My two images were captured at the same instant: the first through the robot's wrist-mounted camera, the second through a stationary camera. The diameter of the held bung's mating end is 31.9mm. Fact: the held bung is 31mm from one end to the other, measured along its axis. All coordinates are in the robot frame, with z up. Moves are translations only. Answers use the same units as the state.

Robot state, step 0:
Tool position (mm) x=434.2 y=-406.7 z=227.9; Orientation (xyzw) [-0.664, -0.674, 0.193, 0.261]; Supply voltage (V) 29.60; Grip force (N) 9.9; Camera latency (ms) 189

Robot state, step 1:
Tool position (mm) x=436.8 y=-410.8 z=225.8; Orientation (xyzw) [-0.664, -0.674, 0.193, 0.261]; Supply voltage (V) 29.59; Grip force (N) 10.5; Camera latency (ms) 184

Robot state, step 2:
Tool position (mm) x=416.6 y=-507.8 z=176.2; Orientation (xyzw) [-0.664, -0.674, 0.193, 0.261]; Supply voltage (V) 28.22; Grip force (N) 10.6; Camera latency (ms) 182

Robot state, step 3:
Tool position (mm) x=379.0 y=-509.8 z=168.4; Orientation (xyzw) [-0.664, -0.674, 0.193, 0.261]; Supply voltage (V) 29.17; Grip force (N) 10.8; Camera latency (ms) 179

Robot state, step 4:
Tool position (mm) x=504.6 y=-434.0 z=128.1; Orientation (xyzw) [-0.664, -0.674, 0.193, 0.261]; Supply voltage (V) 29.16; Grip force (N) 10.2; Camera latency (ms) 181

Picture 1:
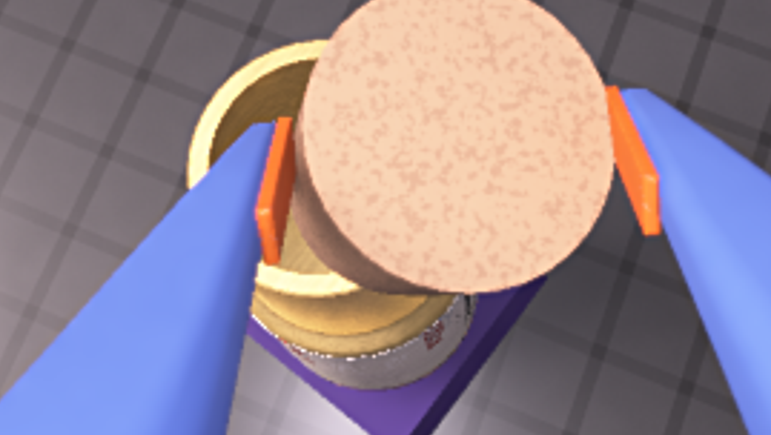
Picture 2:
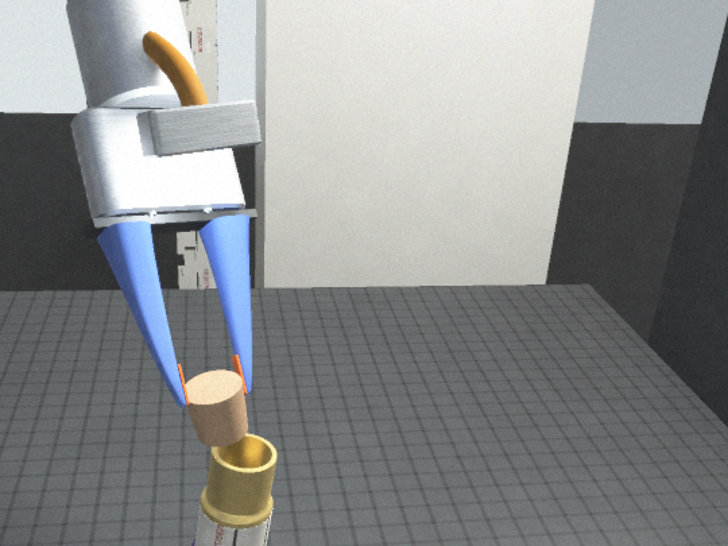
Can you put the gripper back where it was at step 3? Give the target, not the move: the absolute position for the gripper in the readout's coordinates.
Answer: x=379.0 y=-509.8 z=168.4

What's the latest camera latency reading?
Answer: 181 ms

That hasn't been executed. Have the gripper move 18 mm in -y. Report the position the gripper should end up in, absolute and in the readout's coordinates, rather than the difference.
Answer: x=504.6 y=-452.0 z=128.1
